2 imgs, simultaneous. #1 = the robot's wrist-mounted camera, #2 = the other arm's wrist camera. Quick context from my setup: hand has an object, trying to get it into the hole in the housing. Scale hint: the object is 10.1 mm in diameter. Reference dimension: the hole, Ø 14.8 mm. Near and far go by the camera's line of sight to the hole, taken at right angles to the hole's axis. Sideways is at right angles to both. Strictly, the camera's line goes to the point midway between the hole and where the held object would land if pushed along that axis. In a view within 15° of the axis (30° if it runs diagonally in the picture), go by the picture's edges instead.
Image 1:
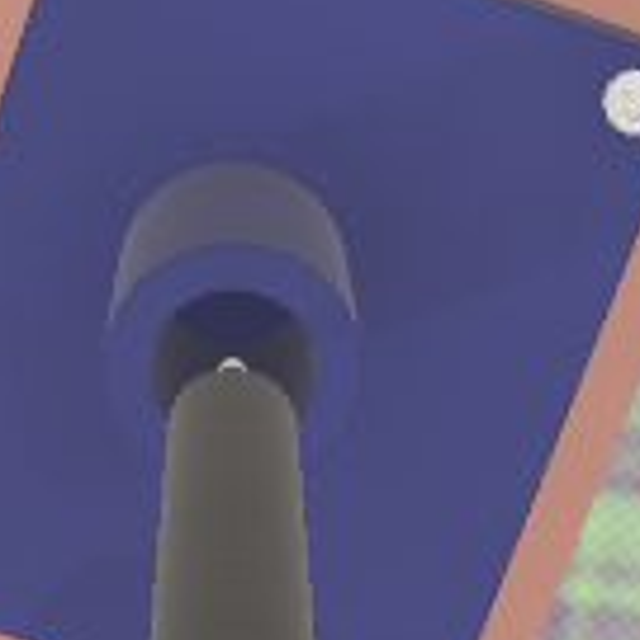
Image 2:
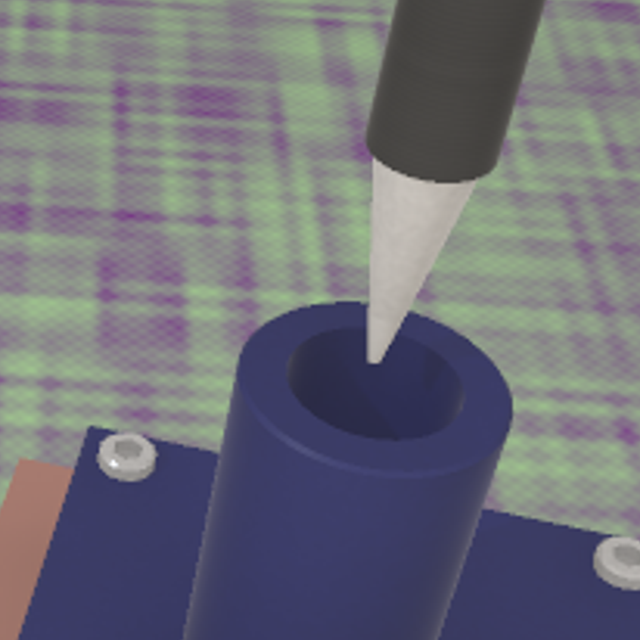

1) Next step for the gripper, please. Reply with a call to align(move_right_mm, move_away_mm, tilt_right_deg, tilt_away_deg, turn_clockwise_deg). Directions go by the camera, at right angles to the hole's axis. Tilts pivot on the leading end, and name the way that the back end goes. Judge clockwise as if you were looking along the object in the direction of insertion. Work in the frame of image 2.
align(0.5, -1.1, 0, 0, 0)
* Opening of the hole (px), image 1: [233, 371]
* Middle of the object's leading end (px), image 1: [232, 362]
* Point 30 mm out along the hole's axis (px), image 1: [233, 468]
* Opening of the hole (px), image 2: [374, 382]
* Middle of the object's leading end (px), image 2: [374, 360]
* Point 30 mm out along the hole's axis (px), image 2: [459, 67]
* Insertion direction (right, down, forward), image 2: [-0.02, 0.73, 0.68]
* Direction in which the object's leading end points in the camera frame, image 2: [-0.02, 0.73, 0.69]
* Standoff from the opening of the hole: 1.4 mm
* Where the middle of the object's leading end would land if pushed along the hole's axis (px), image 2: [370, 372]
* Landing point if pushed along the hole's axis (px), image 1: [232, 358]
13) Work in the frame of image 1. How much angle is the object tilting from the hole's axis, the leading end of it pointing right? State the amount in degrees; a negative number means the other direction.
0
